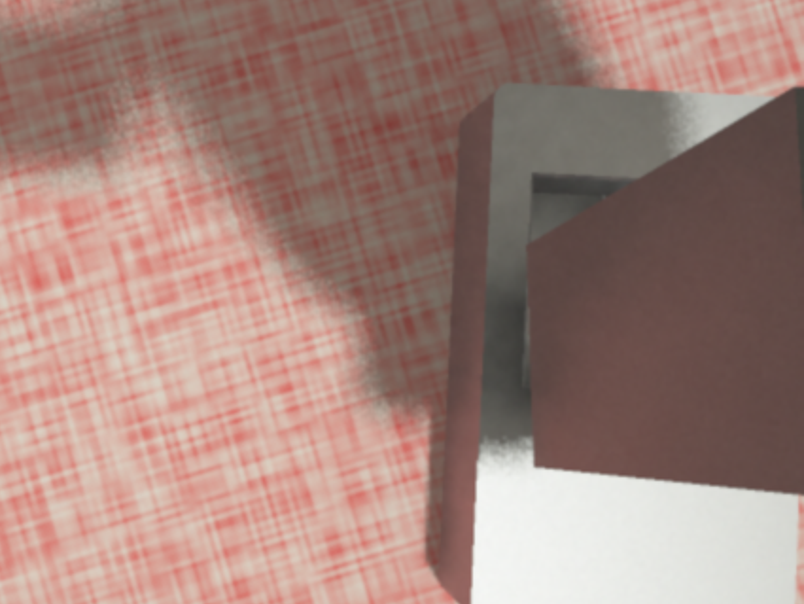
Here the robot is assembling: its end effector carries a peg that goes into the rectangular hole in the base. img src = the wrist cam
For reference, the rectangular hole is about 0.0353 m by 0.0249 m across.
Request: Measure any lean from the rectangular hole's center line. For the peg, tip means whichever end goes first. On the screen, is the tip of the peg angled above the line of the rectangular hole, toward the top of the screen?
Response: No
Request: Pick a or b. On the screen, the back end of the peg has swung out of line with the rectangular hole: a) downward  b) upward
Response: b
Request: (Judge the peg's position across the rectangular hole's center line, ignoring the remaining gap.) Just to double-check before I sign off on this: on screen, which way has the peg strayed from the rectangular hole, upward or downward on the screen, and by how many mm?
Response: Downward, 11.6 mm
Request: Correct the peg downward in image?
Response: No
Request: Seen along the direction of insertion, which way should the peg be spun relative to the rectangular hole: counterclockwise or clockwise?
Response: It should be spun clockwise.
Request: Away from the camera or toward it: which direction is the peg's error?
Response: Toward the camera.
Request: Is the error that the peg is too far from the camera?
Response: No
